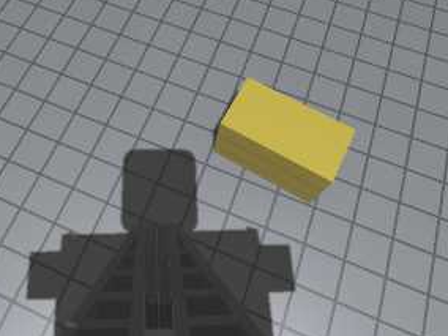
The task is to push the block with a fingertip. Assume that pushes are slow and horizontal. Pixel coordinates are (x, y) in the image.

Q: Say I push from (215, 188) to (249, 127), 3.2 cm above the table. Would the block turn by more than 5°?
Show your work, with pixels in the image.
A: In the image, it goes mostly up.
The center of mass is at (279, 141). Projected to the push's height, it's at (284, 131).
The push's line passes left of the center of mass.
Pushing up, left of the center of mass, turns it clockwise.
Answer: Yes.
